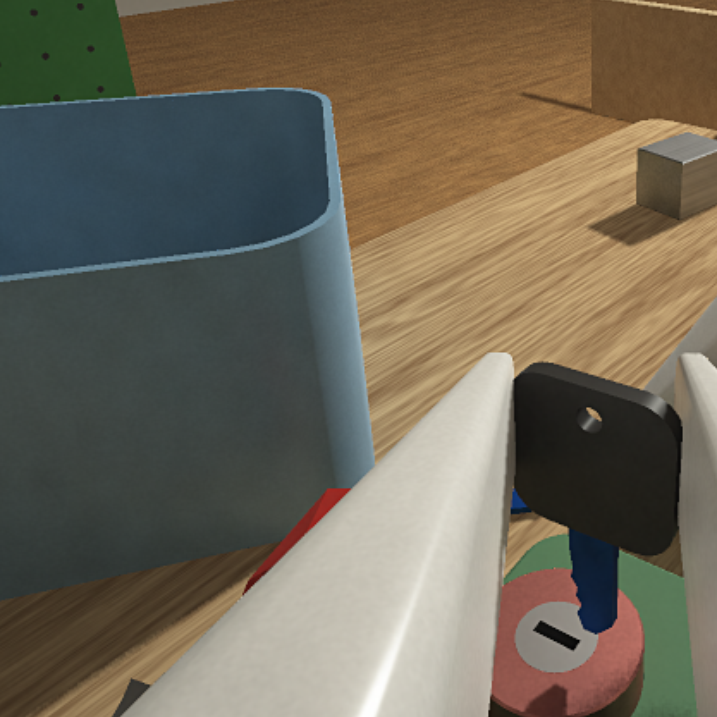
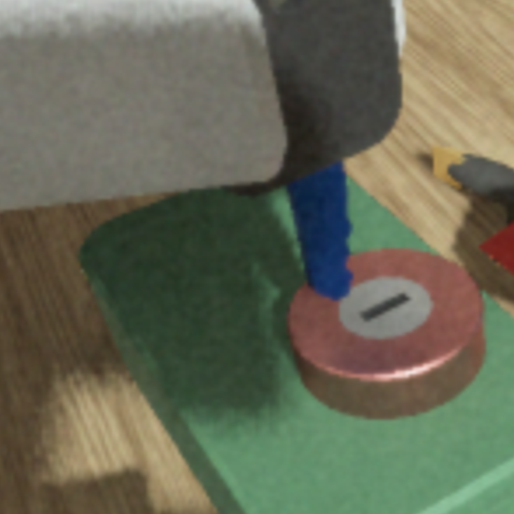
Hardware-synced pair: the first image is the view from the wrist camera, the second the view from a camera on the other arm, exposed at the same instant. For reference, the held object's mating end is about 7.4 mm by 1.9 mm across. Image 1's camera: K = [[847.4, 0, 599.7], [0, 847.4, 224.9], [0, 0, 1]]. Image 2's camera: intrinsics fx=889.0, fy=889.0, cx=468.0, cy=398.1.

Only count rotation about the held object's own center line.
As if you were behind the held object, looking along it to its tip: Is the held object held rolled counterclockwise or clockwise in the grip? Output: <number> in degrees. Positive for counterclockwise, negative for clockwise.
-27

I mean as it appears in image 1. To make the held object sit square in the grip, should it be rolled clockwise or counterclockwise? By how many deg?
27 degrees counterclockwise

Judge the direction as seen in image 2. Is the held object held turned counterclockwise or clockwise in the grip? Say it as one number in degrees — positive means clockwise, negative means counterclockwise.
27

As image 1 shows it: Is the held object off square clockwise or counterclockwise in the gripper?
Clockwise
